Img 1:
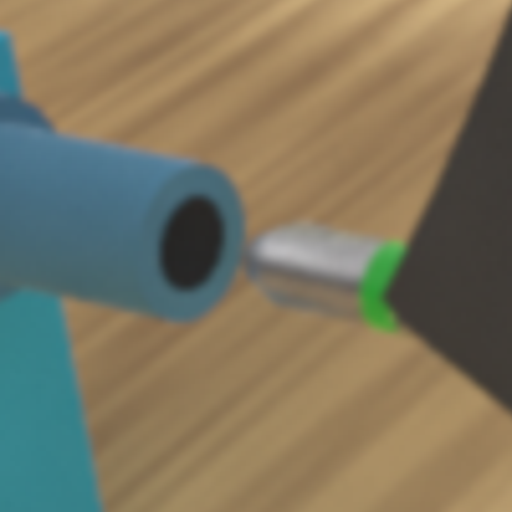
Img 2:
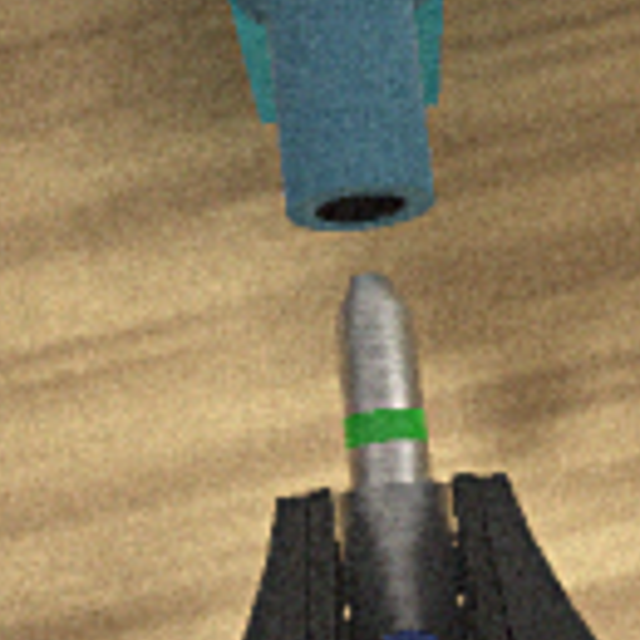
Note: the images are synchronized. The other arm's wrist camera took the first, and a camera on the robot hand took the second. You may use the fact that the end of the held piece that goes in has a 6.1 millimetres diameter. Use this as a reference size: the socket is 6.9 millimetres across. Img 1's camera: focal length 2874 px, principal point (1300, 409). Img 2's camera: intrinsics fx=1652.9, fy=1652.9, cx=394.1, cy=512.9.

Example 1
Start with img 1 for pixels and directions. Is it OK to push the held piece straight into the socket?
Yes. It's lined up and straight, so slide it straight in.
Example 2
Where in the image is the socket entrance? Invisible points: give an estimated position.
(192, 243)
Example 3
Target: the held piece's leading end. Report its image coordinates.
(258, 257)
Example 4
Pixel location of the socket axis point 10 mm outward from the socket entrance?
(315, 270)
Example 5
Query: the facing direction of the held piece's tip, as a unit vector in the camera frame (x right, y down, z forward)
[-0.94, -0.20, 0.28]
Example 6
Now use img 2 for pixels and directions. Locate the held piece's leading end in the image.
(368, 279)
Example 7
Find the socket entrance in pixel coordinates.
(360, 208)
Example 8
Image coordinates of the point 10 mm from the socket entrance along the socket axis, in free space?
(375, 339)
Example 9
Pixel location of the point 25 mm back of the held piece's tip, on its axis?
(405, 614)
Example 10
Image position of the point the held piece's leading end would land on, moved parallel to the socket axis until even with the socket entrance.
(360, 208)
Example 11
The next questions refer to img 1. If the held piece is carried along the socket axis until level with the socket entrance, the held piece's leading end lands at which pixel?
(192, 243)
